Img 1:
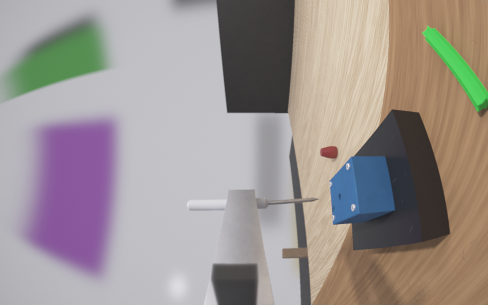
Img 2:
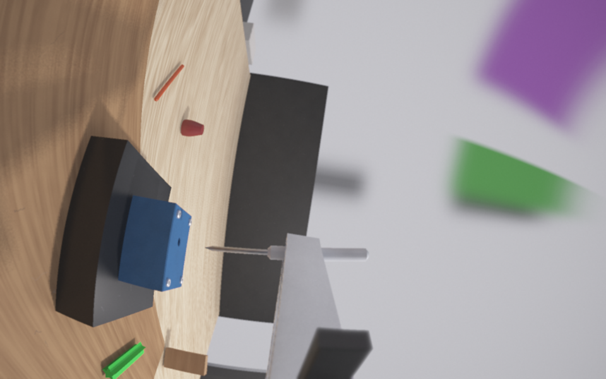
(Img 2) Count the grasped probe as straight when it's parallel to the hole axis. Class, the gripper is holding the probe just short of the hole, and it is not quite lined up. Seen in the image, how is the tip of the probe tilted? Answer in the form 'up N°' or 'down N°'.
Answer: down 4°

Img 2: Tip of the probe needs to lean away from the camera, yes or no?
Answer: No

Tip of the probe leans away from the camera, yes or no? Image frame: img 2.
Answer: Yes
